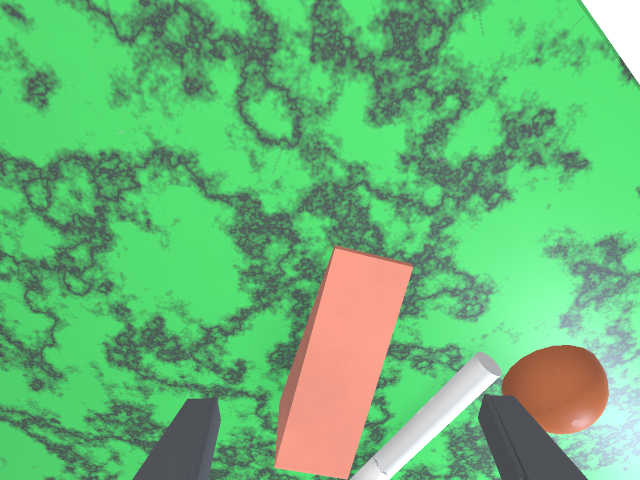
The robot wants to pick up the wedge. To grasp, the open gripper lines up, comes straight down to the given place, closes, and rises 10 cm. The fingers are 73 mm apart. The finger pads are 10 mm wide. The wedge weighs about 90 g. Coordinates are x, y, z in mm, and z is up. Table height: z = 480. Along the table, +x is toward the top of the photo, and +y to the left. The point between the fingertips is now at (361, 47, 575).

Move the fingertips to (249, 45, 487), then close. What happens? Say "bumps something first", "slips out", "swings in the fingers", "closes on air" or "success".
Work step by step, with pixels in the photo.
Open fingertips: (273, 412) and (398, 411)
Their height above the table: 7 mm
Way in: clear.
The fingers overlap it by 34 mm from their tips.
Width at the pads: 40 mm
Once gripped, the pads press on it about 5° from head-on.
Weight: about 90 g
Center of mass: (331, 380), 36 mm horizontally from the middle of where it's gripped
The pads can hold that.
Answer: success

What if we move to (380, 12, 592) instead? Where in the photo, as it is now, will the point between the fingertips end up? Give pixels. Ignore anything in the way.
(517, 409)

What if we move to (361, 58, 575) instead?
(310, 407)

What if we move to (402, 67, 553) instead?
(278, 240)

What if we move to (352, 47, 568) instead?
(347, 408)
